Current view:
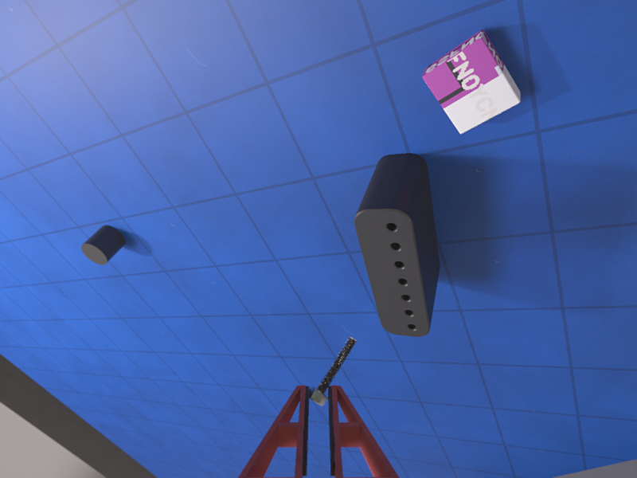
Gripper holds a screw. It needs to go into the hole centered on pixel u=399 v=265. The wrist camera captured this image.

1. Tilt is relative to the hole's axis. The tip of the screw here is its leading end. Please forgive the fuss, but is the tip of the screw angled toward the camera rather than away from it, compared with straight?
Yes
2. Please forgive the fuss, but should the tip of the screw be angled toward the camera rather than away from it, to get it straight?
No
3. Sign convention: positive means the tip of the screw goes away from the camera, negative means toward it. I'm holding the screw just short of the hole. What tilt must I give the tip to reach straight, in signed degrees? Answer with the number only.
30
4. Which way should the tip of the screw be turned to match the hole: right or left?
Left
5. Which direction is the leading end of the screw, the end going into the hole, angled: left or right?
right
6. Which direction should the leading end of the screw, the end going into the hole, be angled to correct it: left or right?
left
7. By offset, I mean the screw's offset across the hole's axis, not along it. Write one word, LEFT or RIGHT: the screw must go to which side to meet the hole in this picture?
RIGHT
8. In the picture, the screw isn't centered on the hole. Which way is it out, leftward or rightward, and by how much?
Leftward, 9.3 mm
